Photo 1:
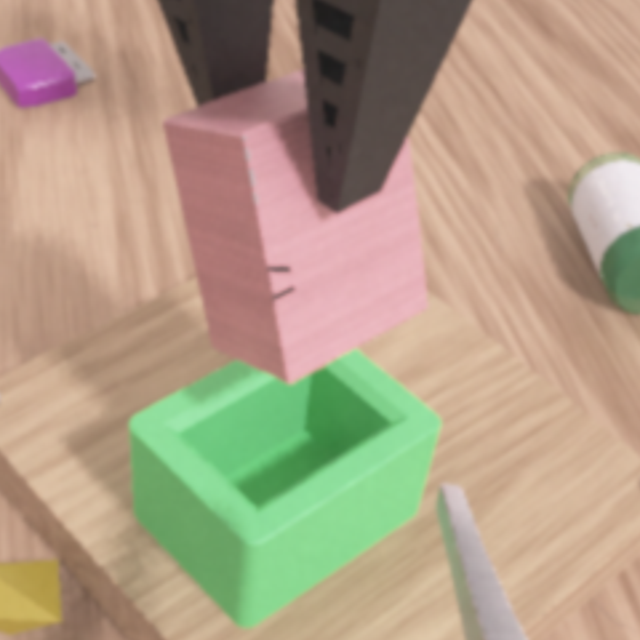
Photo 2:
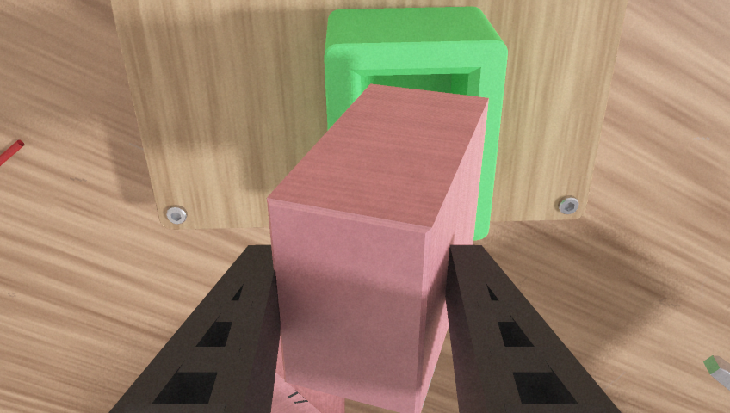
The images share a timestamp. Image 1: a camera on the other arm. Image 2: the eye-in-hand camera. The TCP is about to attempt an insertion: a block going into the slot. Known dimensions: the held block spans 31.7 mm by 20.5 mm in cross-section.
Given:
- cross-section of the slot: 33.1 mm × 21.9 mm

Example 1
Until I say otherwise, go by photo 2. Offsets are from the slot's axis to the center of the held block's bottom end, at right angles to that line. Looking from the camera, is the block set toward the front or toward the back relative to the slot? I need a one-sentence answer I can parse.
It is set toward the front.

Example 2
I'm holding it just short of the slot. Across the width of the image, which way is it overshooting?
To the right.

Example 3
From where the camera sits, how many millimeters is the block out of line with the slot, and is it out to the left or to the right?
1 mm, to the right

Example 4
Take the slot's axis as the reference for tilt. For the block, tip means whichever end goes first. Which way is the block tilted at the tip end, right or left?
Right

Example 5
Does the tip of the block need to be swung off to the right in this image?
No.
